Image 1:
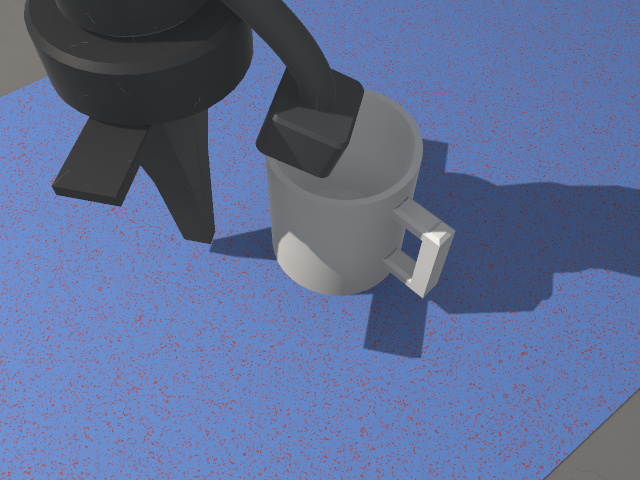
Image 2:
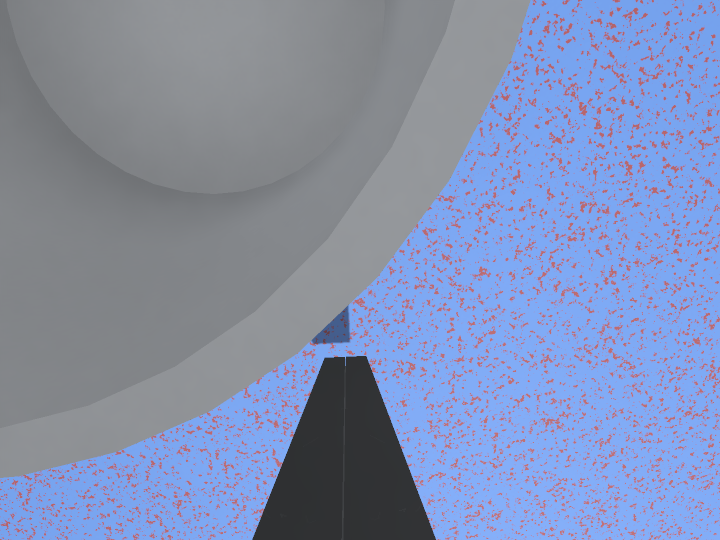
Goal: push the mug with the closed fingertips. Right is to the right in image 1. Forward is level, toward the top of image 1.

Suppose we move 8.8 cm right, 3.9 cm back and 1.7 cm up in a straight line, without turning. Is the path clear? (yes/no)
no
